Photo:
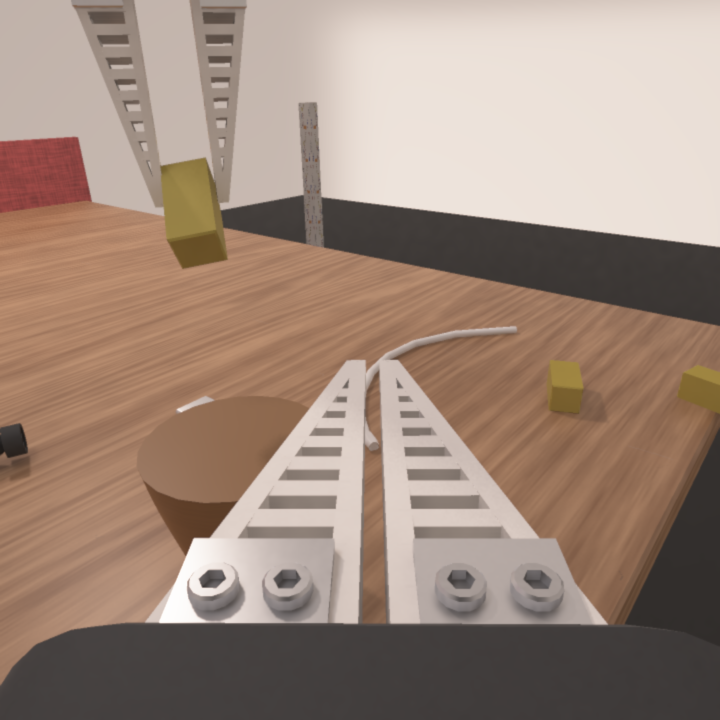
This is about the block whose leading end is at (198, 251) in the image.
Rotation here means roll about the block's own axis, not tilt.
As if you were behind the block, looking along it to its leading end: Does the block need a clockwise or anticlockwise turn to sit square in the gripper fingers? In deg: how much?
Anticlockwise, 10 degrees

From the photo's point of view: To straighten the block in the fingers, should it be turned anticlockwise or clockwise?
Clockwise
